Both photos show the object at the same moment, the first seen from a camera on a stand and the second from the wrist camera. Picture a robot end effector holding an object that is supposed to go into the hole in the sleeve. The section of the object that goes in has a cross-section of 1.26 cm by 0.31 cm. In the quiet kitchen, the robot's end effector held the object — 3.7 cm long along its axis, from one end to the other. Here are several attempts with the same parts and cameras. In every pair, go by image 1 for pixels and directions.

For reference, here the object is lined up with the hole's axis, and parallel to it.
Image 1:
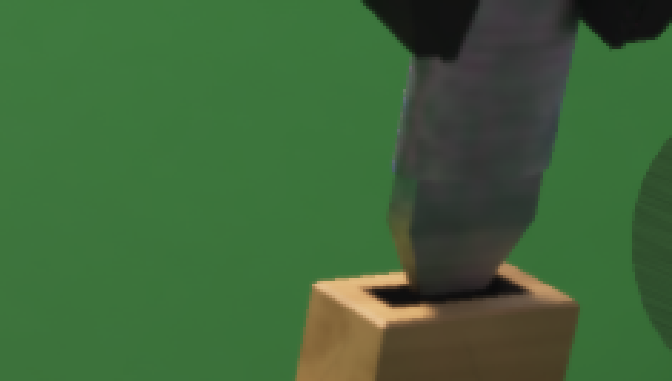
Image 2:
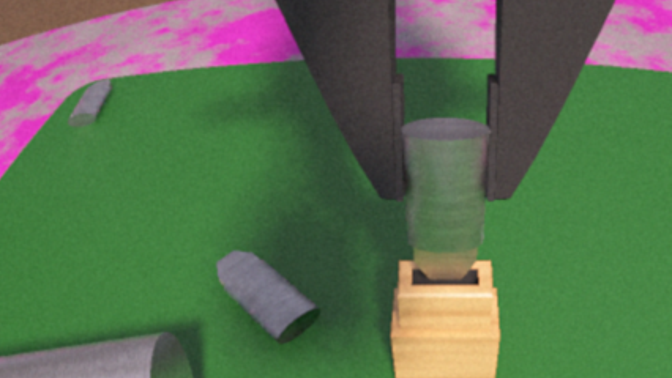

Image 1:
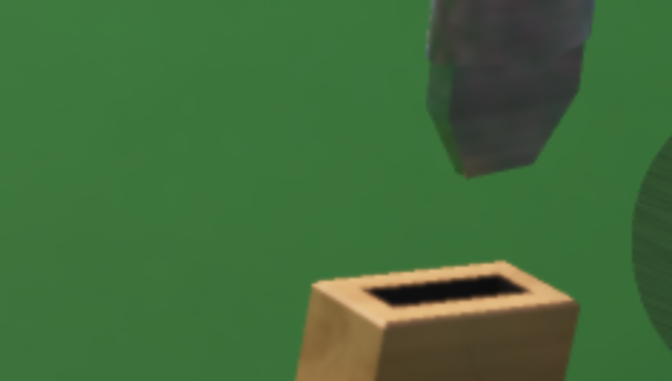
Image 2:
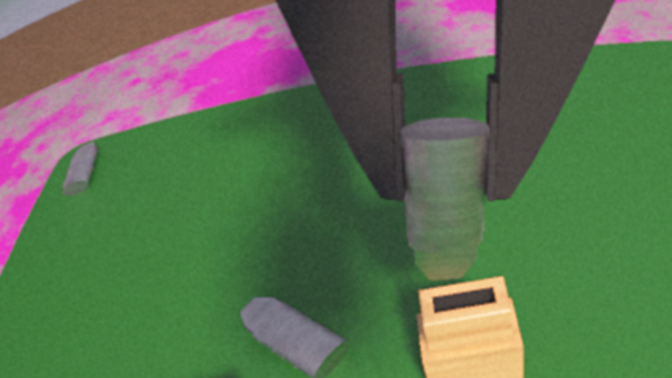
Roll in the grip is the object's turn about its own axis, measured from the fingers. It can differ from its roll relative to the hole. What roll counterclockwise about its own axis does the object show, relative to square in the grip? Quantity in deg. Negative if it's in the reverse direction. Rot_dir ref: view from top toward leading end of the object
6
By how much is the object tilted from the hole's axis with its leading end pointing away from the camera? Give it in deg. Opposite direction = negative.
6
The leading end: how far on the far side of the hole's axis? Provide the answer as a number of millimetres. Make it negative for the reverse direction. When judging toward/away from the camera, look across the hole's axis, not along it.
2.8
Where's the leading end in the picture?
(494, 168)
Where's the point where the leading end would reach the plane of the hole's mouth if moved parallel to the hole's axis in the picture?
(471, 283)

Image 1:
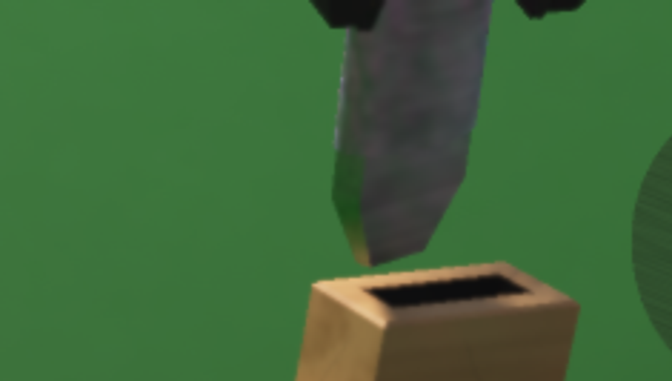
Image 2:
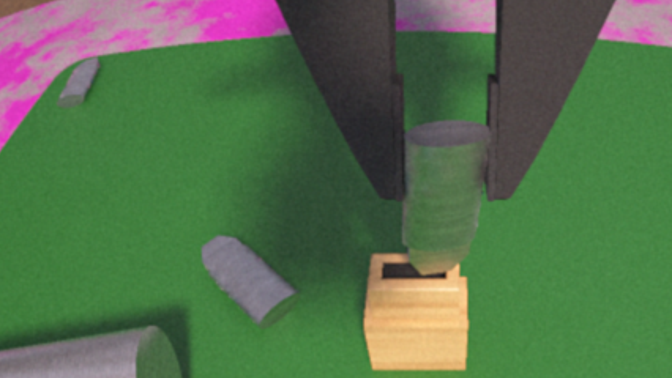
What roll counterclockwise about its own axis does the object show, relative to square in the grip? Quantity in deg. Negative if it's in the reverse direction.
13
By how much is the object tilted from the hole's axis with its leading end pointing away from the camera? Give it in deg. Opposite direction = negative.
2
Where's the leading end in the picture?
(390, 256)
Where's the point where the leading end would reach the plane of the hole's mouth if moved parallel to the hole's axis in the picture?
(384, 287)
